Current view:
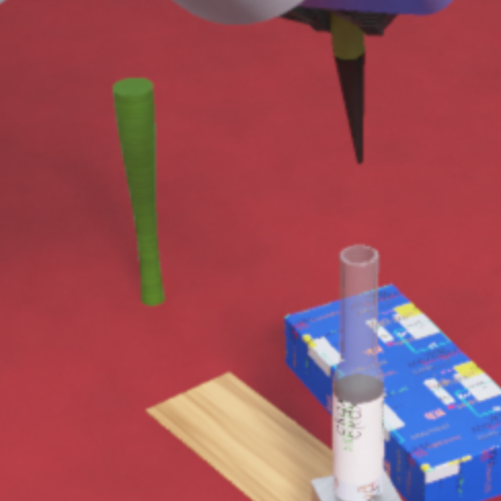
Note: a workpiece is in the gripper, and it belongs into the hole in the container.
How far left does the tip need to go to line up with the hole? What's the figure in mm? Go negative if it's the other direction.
0.2
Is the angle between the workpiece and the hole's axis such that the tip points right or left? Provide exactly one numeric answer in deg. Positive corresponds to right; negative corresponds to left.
5
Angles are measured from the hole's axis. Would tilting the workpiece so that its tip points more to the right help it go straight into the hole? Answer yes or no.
no
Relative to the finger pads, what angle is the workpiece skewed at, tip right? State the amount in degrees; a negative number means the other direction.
3
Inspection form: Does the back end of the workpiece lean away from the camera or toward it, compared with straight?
The back end leans 9° toward the camera.
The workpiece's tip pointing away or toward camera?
away
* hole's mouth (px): (359, 254)
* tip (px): (360, 162)
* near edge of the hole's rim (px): (358, 263)
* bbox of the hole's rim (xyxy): [343, 246, 374, 263]
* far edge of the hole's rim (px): (359, 246)
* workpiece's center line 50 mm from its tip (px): (348, 41)
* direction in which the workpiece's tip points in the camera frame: [0.15, 0.62, 0.77]
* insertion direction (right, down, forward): [0.06, 0.73, 0.68]
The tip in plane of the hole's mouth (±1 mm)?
no
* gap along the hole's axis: 38.2 mm
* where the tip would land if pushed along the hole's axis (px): (359, 253)
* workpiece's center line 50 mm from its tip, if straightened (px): (360, 30)
